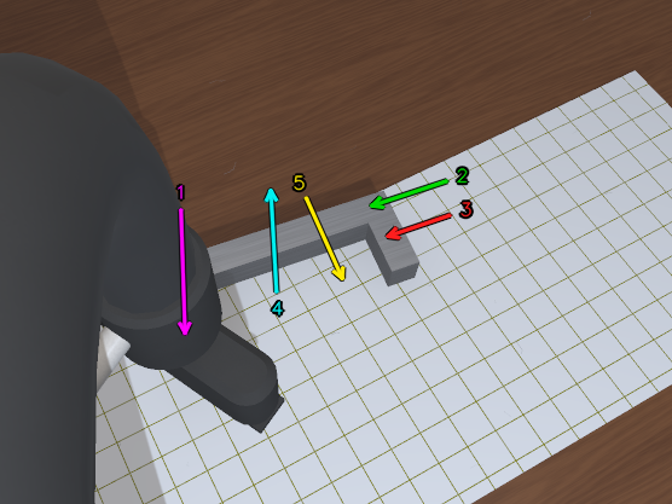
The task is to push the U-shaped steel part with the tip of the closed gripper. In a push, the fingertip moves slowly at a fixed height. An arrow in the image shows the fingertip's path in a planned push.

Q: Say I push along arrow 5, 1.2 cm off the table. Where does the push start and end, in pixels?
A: From (306, 198) to (342, 278)

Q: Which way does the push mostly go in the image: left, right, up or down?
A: down

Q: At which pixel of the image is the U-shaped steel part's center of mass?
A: (288, 257)

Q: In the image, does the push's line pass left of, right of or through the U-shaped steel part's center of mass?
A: Right of it

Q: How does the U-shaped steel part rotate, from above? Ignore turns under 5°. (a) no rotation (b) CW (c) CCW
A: b
